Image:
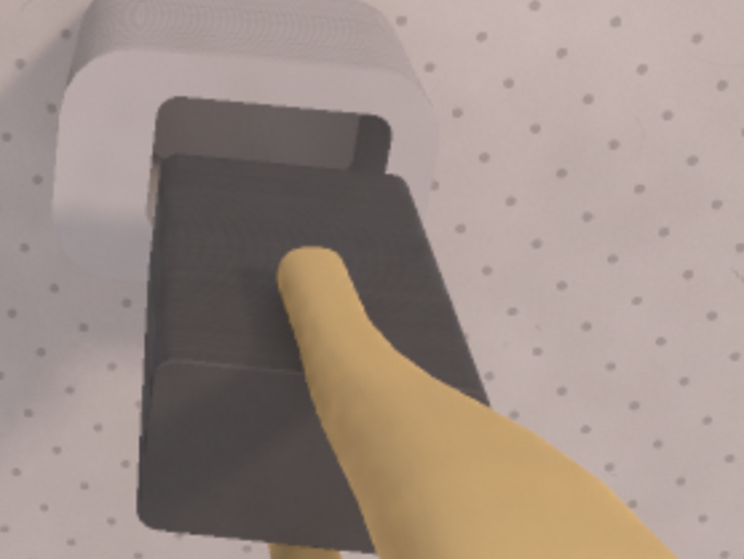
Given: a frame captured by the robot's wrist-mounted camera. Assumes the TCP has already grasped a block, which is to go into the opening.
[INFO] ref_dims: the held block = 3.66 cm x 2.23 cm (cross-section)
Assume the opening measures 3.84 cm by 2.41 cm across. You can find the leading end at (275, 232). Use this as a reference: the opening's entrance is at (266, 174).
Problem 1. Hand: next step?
It's lined up and straight, so guide it straight in.
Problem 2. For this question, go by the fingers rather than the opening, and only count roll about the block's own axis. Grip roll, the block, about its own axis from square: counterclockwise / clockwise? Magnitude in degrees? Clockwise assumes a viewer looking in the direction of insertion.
Clockwise, 3°
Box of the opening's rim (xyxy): [143, 94, 395, 252]
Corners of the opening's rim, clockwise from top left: (158, 94), (395, 116), (371, 252), (143, 230)
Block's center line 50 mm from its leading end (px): (299, 399)
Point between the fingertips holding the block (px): (295, 376)
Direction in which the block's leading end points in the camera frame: [0.09, -0.41, 0.91]
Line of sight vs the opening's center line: 21°
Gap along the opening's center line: 25.3 mm
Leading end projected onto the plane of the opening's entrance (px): (267, 173)
